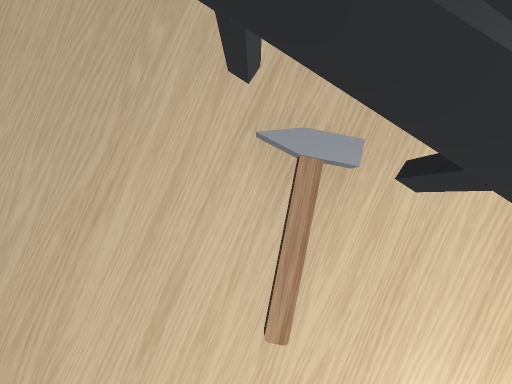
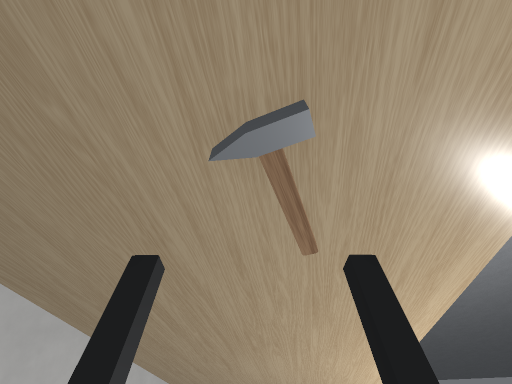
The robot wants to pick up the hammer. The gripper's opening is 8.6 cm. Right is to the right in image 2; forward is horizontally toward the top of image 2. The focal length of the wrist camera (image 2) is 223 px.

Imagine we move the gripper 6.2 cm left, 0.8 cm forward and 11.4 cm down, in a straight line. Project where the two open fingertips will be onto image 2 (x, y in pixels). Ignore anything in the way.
[129, 138] and [231, 138]

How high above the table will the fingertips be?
0.9 cm

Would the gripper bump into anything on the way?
Yes
